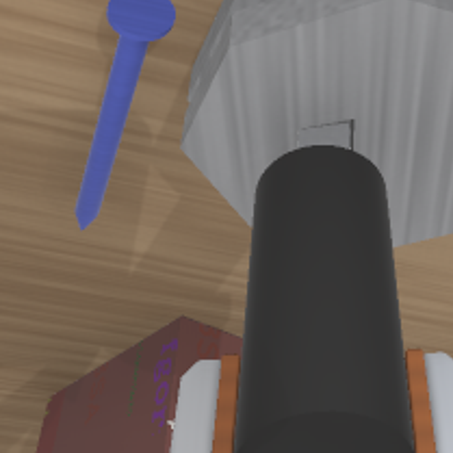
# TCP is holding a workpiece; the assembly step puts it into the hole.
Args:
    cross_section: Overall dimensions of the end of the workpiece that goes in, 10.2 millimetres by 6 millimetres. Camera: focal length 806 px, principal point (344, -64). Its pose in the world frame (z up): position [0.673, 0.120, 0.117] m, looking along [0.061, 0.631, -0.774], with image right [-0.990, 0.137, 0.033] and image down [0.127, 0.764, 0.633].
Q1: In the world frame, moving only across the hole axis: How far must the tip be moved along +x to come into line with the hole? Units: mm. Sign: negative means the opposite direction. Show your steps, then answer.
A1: Move right ≈ 1.0 mm, along [-0.99, 0.14, 0.00]
Move farther from the camera ≈ 1.1 mm, along [0.14, 0.99, 0.00]
x: 1.0 × -0.99 + 1.1 × 0.14 = -0.8 mm
Answer: -0.8
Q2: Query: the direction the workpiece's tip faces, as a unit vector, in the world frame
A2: [0.03, 0.19, -0.98]
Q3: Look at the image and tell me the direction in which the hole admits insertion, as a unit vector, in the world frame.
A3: [0.00, 0.00, -1.00]
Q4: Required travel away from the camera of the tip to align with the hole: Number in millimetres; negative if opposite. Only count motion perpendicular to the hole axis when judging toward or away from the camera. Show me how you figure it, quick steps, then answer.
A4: Tip at (320, 151), hole at (328, 146)
Gap along the axis ≈ 1.6 mm
Pushed straight in, it lands at (320, 140)
Its miss has a component of 5.4 px closer to the camera
Scale that way ≈ 4.83 px/mm
Offset = 5.4 / 4.83 = 1.1 mm
Answer: +1.1
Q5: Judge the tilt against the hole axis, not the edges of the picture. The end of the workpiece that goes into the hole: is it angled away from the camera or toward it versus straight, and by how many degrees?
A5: Away from the camera, 11°
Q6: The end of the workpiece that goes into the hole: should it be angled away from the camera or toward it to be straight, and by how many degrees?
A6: Toward the camera, 11°
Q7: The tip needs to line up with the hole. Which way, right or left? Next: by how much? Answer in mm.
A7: 1.0 mm right
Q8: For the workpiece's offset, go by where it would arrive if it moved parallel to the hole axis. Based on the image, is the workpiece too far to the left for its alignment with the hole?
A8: Yes
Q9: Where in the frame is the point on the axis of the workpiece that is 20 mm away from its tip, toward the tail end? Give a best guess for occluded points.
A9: (322, 289)
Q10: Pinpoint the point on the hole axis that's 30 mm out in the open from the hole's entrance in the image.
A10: (333, 400)
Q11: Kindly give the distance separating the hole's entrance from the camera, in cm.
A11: 10.6 cm
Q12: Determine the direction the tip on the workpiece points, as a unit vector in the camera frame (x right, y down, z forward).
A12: [-0.04, -0.47, 0.88]
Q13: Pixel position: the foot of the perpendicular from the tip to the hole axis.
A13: (328, 156)
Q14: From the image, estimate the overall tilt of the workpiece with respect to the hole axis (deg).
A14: 11
